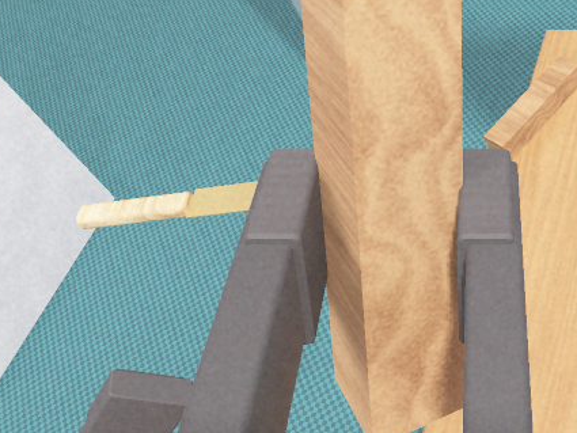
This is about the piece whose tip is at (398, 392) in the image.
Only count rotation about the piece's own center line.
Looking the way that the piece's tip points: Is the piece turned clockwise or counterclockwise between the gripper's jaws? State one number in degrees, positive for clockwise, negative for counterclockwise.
-30
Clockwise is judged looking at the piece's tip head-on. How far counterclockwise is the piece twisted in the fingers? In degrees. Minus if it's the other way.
-30
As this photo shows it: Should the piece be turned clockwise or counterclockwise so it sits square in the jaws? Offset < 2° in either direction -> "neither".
clockwise
